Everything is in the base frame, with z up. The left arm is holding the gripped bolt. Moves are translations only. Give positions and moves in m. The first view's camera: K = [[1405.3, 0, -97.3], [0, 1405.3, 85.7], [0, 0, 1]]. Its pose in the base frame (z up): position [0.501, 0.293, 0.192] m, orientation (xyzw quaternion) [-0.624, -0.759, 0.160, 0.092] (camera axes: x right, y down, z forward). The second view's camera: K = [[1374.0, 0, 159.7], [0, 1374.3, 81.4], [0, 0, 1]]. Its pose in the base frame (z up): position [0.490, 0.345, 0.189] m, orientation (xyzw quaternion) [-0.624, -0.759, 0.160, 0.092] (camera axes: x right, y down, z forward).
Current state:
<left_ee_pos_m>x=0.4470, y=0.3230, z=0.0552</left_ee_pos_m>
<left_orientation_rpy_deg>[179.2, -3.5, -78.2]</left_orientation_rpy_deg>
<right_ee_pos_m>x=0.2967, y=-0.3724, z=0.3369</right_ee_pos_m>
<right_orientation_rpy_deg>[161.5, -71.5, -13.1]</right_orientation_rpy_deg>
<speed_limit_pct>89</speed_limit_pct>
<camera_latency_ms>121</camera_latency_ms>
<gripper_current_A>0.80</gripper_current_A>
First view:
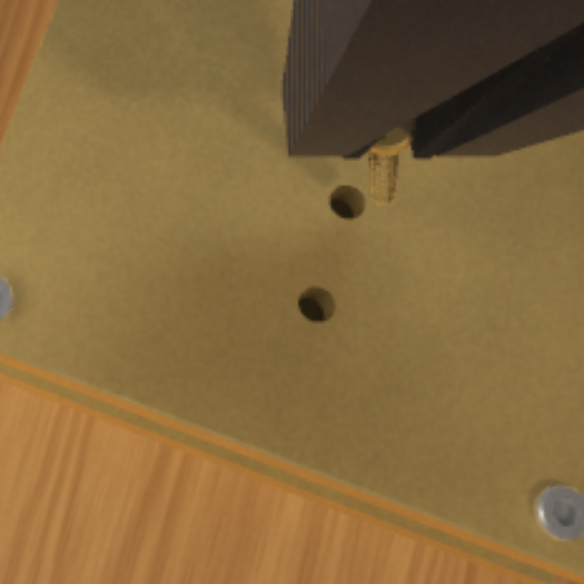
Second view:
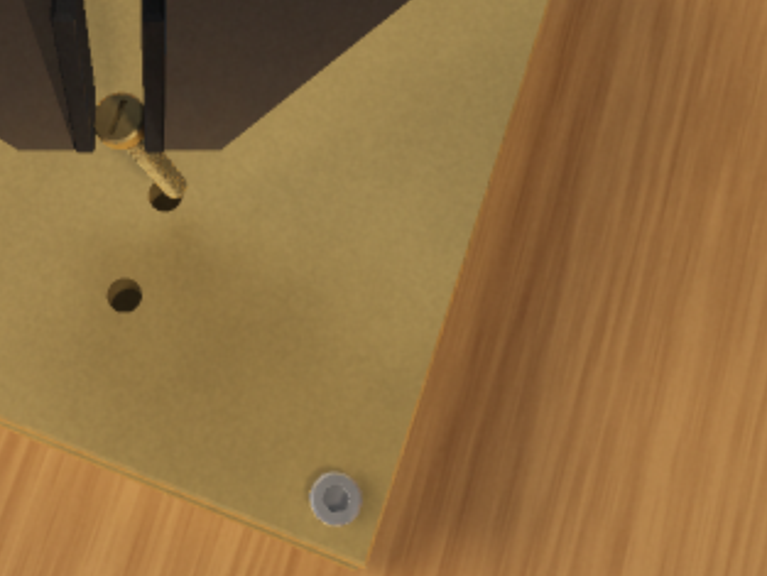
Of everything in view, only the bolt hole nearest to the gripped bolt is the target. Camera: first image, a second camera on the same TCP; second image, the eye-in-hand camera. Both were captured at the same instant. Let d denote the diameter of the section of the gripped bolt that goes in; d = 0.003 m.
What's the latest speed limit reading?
89%
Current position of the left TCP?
x=0.4470, y=0.3230, z=0.0552
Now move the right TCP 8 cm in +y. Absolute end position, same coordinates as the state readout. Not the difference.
x=0.2967, y=-0.2924, z=0.3369
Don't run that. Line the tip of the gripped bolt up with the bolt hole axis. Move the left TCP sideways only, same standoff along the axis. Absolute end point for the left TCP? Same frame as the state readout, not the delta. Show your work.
Now at x=0.4470, y=0.3230, z=0.0552
Move by x=-0.0011, y=-0.0019, z=0.0000
x: 0.4470 - 0.0011 = 0.4459
y: 0.3230 - 0.0019 = 0.3211
z: 0.0552 + 0.0000 = 0.0552
Answer: x=0.4459, y=0.3211, z=0.0552
